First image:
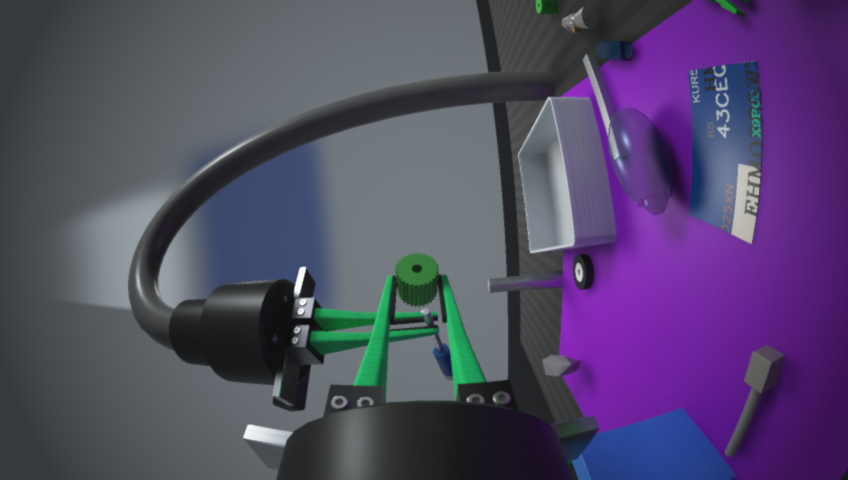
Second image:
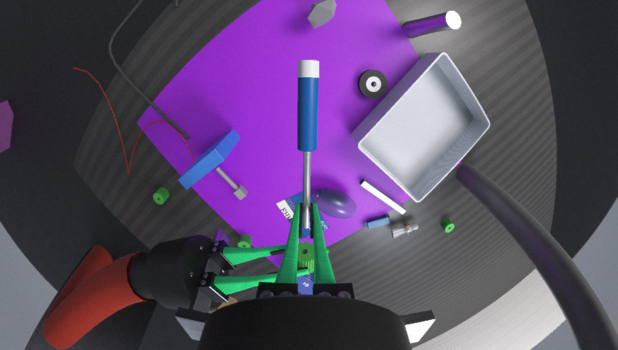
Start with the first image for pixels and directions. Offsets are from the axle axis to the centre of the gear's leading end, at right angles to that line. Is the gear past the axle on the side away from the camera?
No
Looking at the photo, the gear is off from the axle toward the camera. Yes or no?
Yes
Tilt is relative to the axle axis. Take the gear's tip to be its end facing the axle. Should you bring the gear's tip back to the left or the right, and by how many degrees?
The right, 11°
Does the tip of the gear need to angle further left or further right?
Further right
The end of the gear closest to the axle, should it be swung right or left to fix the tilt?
It should be swung right.
